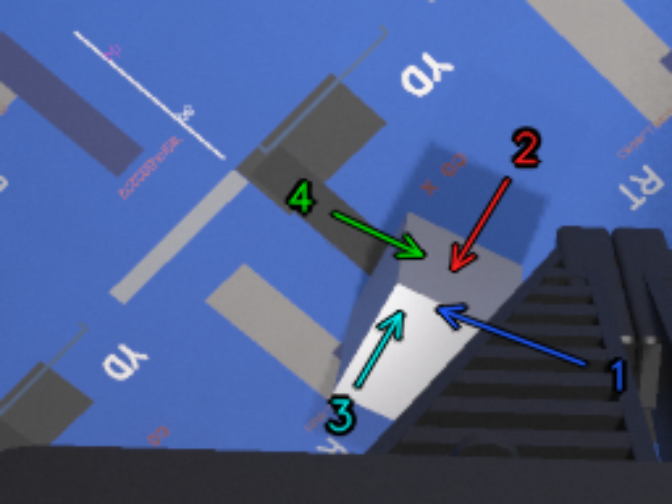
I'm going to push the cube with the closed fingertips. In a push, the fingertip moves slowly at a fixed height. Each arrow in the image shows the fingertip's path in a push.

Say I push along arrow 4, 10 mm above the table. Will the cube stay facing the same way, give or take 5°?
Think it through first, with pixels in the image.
The push goes from (334, 213) to (420, 254).
In the image, it goes mostly right.
The center of mass is at (432, 326). Projected to the push's height, it's at (434, 304).
The push's line passes above the center of mass.
Pushing right, above the center of mass, turns it clockwise.
Answer: No
